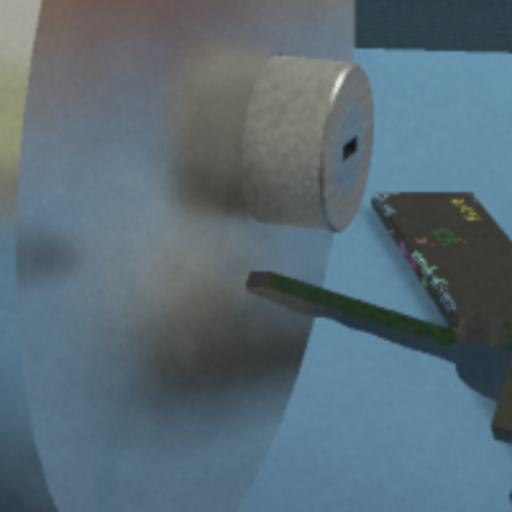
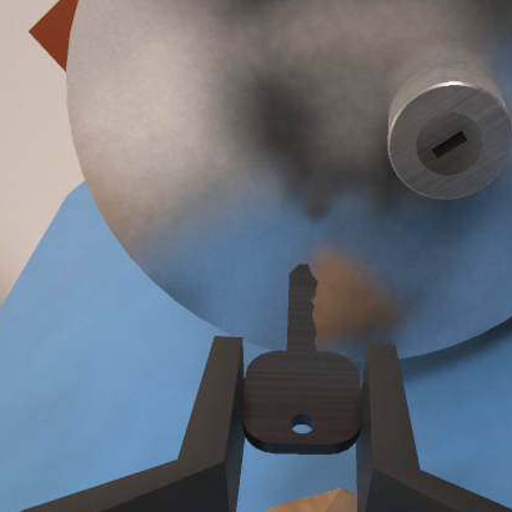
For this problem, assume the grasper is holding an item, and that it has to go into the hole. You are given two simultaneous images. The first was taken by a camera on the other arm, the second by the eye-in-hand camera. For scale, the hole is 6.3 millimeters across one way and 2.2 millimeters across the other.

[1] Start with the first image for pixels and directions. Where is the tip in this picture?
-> [249, 281]
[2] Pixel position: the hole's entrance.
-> [349, 148]
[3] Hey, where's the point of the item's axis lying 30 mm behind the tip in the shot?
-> [504, 364]
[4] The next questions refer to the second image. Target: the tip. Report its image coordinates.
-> [304, 267]
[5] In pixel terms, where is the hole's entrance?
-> [449, 144]
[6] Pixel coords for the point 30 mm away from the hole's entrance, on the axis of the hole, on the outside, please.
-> [460, 227]
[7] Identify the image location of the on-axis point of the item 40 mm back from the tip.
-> [302, 423]
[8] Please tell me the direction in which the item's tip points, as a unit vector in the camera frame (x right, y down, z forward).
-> [-0.02, -0.72, 0.69]
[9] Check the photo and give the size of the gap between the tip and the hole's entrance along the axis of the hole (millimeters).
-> 0.4 mm
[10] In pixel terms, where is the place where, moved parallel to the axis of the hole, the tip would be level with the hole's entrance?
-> [304, 266]
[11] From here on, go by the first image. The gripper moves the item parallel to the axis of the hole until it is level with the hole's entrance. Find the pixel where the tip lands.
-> [246, 280]
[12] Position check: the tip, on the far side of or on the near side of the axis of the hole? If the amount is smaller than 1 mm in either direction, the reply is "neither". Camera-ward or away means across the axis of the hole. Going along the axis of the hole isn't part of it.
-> Near side
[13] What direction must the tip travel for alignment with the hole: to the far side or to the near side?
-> Far side
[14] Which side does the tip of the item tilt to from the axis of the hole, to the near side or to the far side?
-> Near side
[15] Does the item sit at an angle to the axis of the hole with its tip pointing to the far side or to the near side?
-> Near side
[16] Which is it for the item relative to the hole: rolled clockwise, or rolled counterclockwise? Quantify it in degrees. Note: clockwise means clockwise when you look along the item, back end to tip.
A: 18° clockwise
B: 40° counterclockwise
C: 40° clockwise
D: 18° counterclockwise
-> C
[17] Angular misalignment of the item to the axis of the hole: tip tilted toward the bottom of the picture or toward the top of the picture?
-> Up
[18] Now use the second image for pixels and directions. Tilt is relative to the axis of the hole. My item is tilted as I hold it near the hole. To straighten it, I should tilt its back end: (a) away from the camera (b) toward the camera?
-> b
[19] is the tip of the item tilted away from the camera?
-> no
